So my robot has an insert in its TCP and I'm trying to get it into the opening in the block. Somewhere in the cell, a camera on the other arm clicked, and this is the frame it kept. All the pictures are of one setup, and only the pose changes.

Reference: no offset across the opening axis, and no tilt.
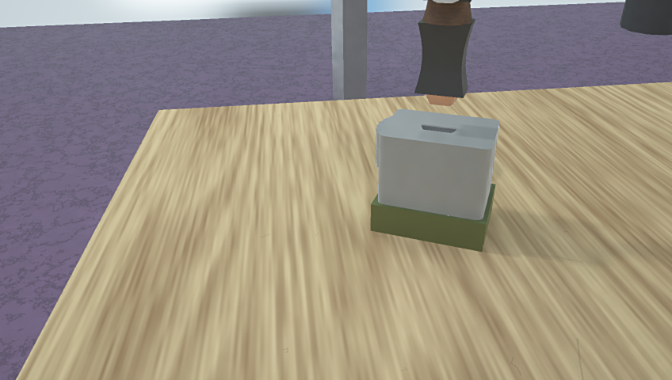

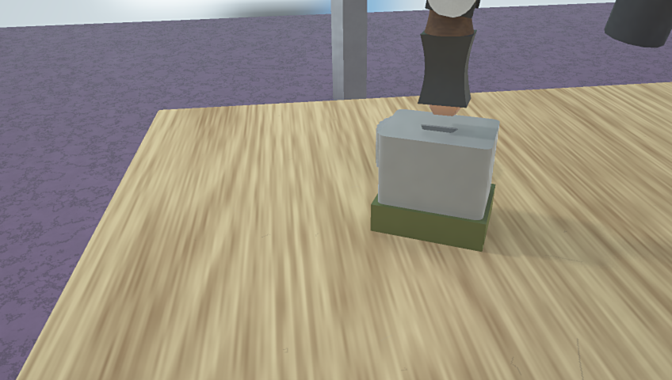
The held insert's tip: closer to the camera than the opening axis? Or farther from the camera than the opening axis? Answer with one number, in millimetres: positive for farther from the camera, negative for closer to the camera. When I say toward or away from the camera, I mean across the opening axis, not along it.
-0.1

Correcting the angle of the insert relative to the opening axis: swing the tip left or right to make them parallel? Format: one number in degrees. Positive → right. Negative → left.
-1

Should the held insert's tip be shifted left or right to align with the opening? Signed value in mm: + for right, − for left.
-1.8
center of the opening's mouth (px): x=438, y=128
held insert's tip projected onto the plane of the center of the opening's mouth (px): x=442, y=128

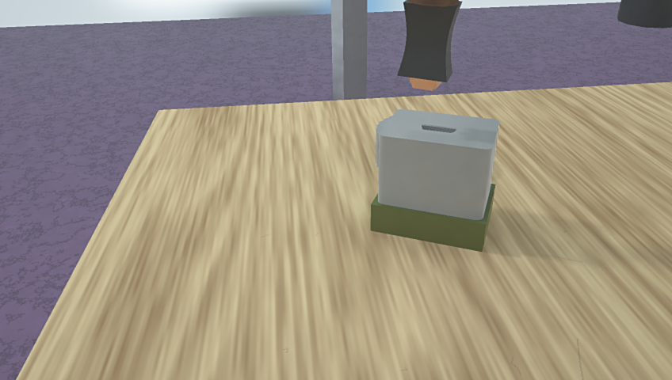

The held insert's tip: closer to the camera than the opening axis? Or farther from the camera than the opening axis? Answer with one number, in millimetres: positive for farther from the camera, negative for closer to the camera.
-3.0

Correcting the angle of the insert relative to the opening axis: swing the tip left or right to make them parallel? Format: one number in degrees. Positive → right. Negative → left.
3

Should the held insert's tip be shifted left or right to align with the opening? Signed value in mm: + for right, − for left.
7.7
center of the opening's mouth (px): x=438, y=128
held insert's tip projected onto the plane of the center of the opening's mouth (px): x=420, y=130

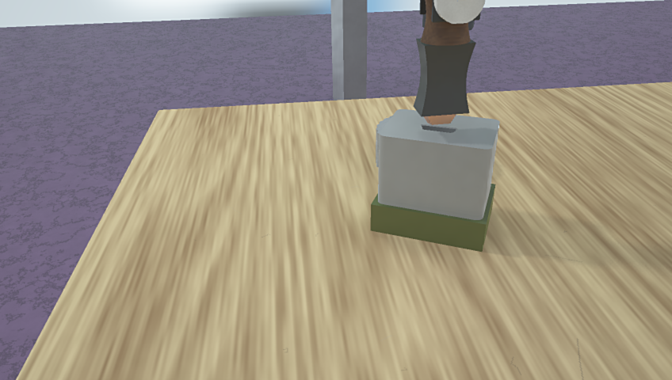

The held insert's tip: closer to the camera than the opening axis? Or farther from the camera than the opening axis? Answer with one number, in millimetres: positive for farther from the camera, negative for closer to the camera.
-4.7

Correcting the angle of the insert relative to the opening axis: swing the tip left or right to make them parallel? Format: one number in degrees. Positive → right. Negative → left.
-1

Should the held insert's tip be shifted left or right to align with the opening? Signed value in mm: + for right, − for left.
-0.5
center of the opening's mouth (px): x=438, y=128
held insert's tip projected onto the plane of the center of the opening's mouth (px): x=439, y=132

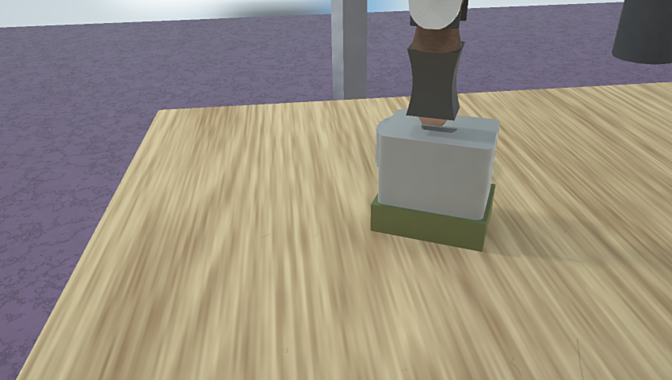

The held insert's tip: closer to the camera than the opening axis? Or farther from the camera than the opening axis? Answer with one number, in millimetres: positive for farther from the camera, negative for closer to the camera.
-2.2

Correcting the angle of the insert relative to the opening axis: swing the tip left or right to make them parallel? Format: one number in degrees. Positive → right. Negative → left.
-1

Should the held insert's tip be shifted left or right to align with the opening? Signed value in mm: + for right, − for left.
2.8
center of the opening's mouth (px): x=438, y=128
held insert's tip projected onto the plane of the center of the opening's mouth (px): x=431, y=130

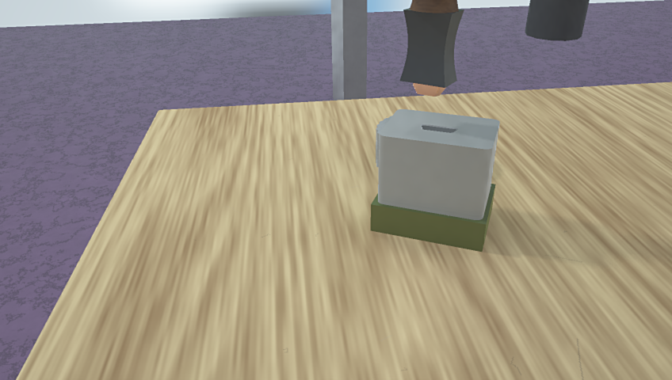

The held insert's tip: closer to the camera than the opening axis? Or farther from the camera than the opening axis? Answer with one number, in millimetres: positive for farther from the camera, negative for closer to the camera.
1.0

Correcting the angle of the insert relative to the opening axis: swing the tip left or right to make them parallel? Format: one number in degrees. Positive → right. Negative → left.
0

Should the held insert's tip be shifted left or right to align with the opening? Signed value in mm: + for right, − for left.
6.0
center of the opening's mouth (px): x=438, y=128
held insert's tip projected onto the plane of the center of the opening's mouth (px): x=425, y=127

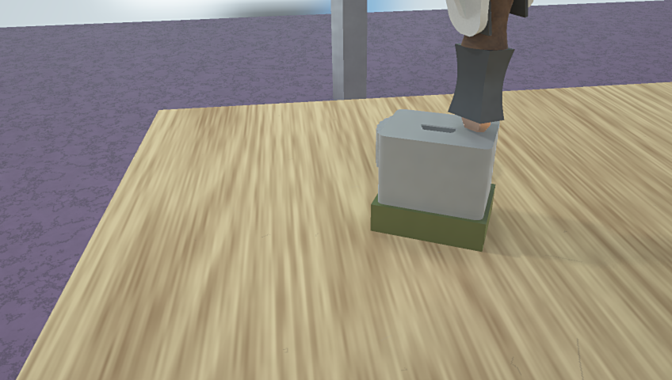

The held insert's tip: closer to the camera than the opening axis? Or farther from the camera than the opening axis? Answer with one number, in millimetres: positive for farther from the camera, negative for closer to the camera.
-1.7

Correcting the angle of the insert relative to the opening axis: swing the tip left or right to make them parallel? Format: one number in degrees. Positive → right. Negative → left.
1

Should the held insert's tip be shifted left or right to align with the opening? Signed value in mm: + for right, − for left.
-15.3
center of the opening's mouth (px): x=438, y=128
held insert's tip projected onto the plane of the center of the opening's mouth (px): x=473, y=132

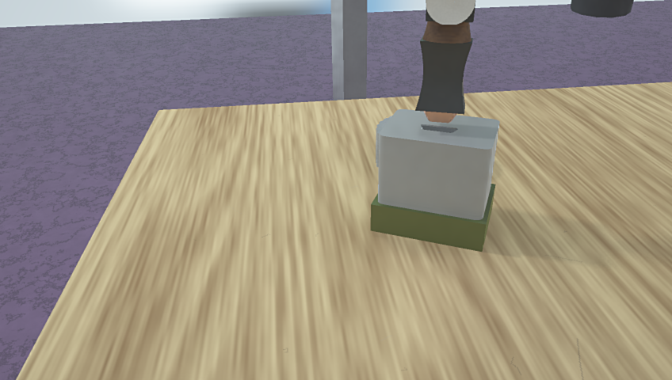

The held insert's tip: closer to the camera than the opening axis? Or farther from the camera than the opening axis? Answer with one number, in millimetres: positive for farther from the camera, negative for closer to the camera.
-0.2

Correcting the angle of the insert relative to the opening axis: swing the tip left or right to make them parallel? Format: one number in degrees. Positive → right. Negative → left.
0

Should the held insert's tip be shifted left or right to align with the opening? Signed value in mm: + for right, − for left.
-0.2
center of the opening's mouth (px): x=438, y=128
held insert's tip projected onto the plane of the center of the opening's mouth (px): x=438, y=128
